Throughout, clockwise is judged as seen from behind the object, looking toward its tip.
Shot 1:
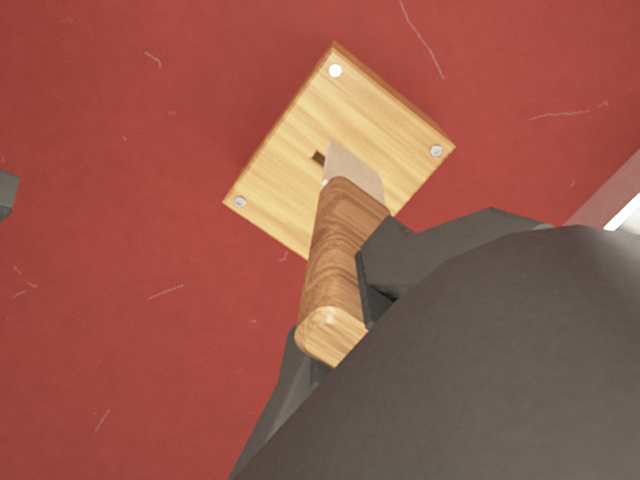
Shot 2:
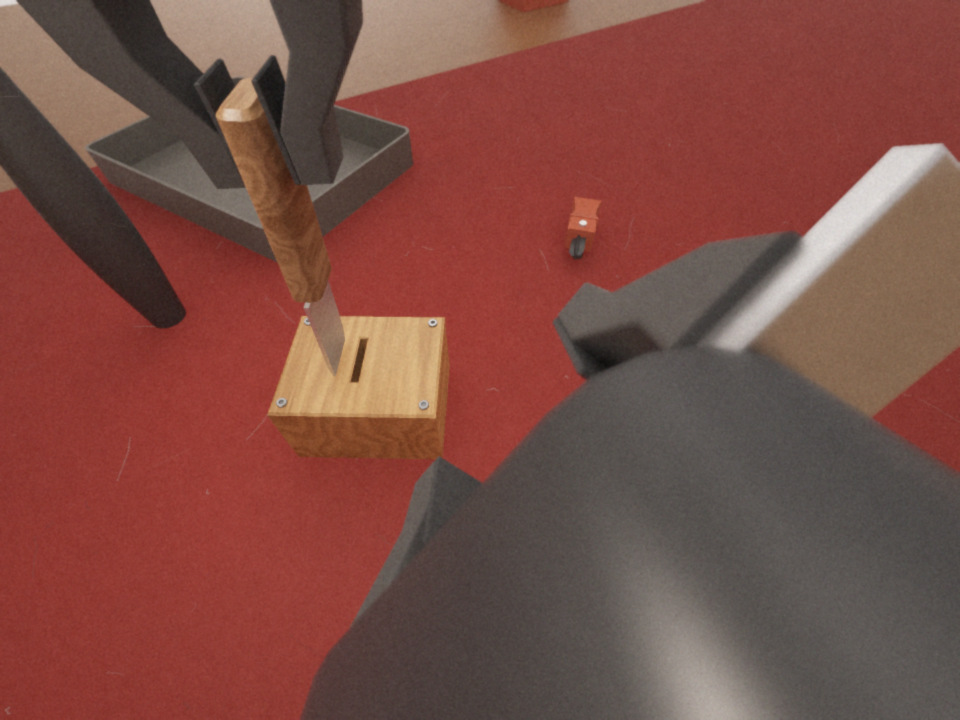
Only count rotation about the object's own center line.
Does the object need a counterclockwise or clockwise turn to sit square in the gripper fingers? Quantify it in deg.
0.0°

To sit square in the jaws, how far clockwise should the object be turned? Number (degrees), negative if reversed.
0.0
